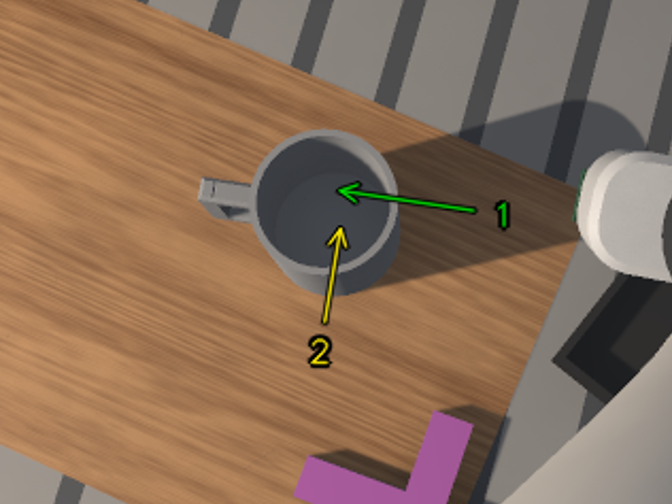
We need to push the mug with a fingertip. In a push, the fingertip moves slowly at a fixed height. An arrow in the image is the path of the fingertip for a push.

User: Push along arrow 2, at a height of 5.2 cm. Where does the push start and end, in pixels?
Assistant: From [324, 322] to [340, 228]

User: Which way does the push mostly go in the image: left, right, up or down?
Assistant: up

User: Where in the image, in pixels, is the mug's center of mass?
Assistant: [318, 217]

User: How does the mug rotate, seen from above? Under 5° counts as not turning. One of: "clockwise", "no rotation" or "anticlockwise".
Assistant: anticlockwise
